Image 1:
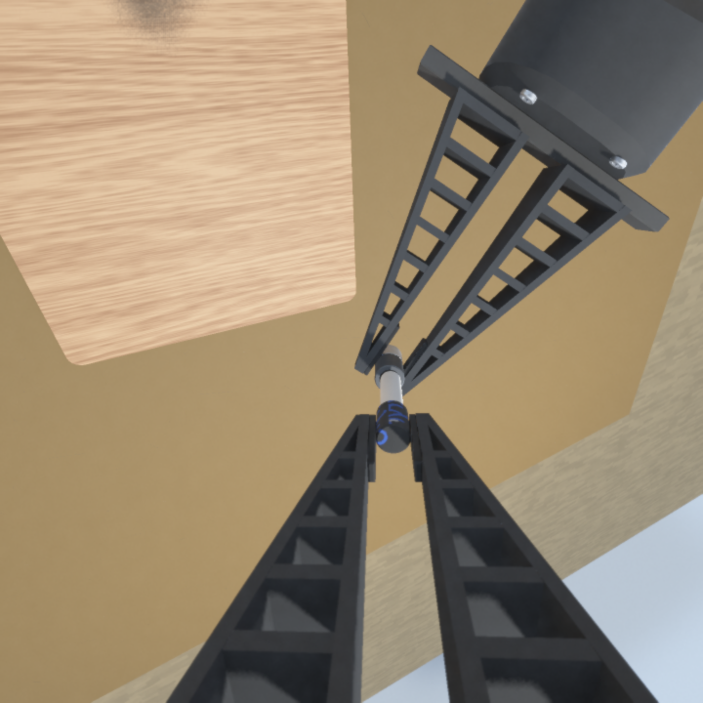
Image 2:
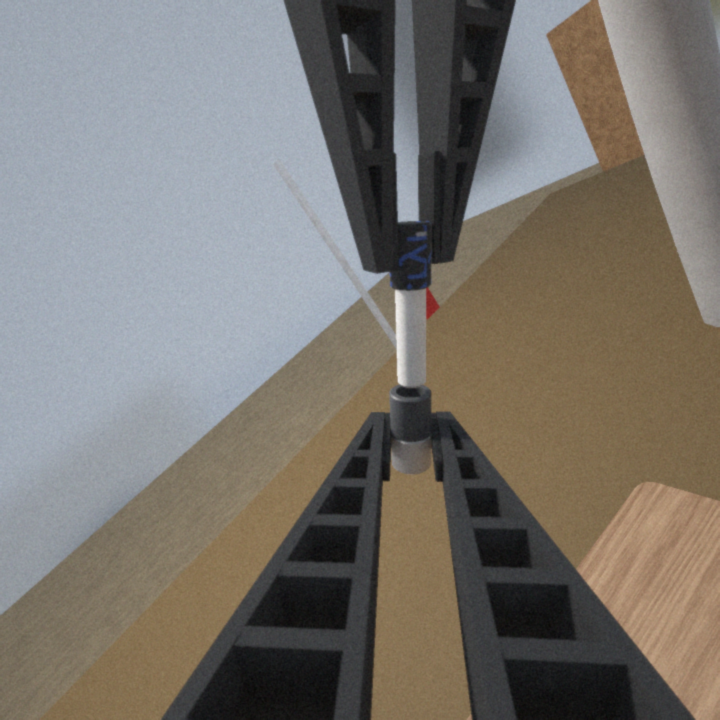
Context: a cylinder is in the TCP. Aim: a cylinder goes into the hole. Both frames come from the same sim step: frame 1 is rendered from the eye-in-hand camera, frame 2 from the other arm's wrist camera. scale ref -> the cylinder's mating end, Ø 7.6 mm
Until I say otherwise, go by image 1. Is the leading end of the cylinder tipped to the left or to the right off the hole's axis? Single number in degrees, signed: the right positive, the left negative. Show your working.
Leading end at (390, 379)
30 mm back along its center line: (392, 419)
If it were straight, that would be at (392, 419)
The difference has a component of 0.0 px to the left
At about 3.19 px/mm, that's 0.0 / 3.19 = 0.0 mm
Its rear end leans asin(0.0 / 30) = 0° that way
Final answer: 0
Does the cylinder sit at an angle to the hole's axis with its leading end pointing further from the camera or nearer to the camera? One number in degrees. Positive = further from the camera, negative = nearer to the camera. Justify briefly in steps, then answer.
Leading end at (390, 379)
30 mm back along its center line: (392, 419)
If it were straight, that would be at (392, 419)
The difference has a component of 0.0 px further from the camera
At about 2.79 px/mm, that's 0.0 / 2.79 = 0.0 mm
Its rear end leans asin(0.0 / 30) = 0° that way
Final answer: 0
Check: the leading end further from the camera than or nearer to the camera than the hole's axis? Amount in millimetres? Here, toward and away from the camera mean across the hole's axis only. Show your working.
Image 1: leading end at (390, 379), hole at (389, 379)
Image 2: leading end at (411, 383), hole at (410, 391)
Let g be the gap along the axis, d the offset away from image 1's camera, and s the offset to the right in image 1
s ≈ 0.3 mm
In image 1 it looks 0.1 mm out along the axis: 0.42 g + 0.91 d = 0.1
In image 2 it looks 2.0 mm out along the axis: 0.9 g + 0.35 d - 0.26 s = 2.0
Solving: g = 2.8 mm, d = -1.2 mm
Final answer: 1.2 mm nearer
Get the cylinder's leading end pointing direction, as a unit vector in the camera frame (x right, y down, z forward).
[0.06, -0.36, 0.93]
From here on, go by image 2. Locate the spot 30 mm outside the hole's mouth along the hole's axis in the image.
(408, 283)
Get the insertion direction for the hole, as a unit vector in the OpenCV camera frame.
[0.06, 0.93, 0.37]
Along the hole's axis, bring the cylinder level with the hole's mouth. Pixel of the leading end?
(412, 393)
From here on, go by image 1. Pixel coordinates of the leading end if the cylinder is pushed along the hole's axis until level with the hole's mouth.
(390, 376)
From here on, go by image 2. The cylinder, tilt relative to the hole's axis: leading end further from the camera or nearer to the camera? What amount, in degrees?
0 degrees
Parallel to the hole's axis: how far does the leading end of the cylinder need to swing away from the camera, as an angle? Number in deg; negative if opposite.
0
